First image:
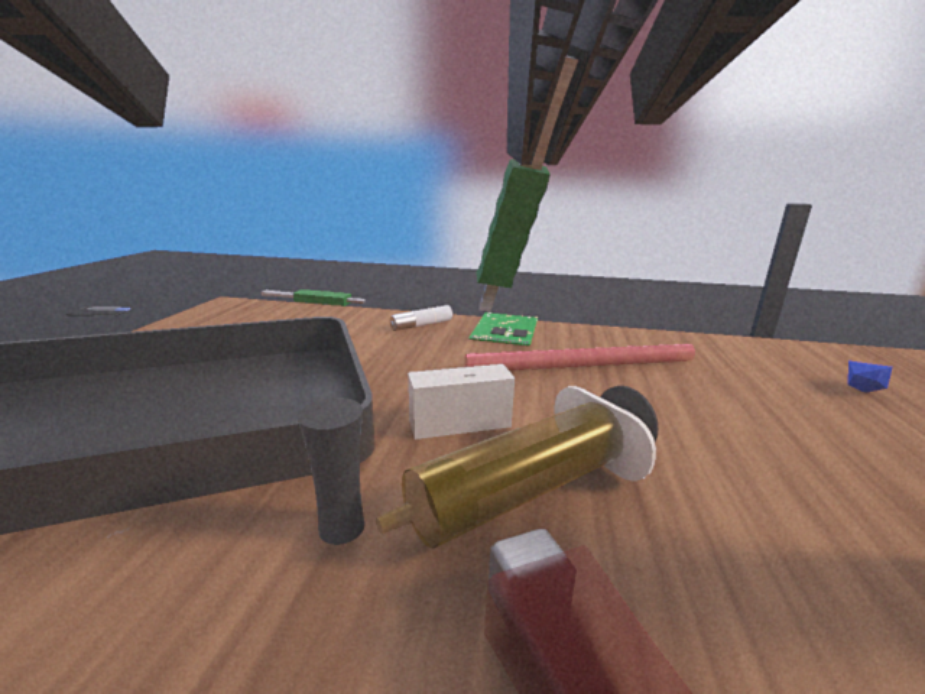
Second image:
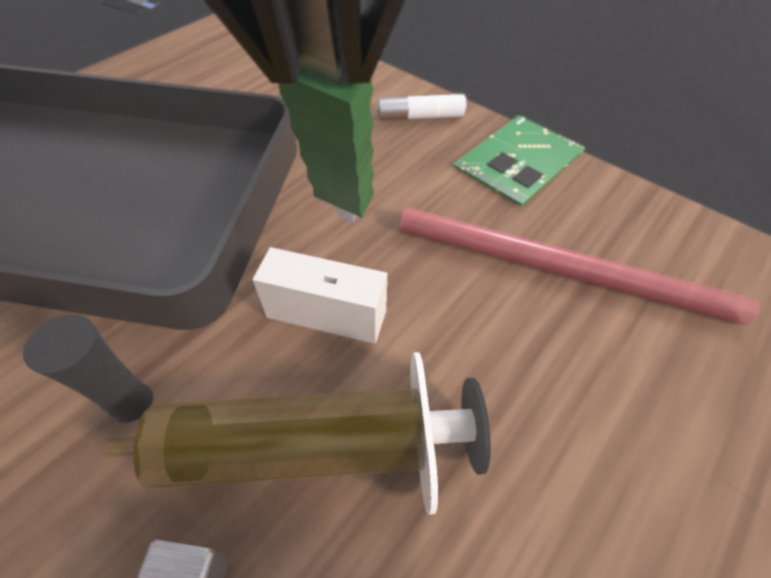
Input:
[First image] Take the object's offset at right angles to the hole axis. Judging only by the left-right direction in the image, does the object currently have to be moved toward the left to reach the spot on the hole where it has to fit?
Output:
Yes
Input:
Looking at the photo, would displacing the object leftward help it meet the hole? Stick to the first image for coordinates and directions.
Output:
Yes
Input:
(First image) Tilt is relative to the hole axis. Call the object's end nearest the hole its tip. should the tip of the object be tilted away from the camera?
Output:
no
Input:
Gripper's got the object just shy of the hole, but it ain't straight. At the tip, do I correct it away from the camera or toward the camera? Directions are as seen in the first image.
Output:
Toward
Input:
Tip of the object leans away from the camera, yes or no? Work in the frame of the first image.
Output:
Yes
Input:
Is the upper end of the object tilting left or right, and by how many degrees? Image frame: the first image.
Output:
Right, 12.1 degrees
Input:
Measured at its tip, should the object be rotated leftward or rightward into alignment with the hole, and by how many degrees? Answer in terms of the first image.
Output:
Rightward, 12.1°
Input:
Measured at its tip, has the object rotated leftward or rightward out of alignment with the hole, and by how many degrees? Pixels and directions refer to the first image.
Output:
Leftward, 12.1°
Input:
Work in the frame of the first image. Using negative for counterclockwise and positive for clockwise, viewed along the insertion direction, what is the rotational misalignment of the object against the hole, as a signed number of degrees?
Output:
+9.6°
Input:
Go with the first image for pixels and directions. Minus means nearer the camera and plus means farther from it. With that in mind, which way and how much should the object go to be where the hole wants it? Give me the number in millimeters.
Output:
-5.3 mm
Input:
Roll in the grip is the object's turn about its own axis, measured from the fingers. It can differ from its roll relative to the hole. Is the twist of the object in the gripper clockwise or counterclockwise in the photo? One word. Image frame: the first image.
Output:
clockwise
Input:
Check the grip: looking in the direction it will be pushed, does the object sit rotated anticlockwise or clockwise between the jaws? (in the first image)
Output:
It sits rotated clockwise between the jaws.
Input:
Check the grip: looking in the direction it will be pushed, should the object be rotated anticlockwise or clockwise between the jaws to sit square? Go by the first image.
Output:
It should be rotated anticlockwise between the jaws.
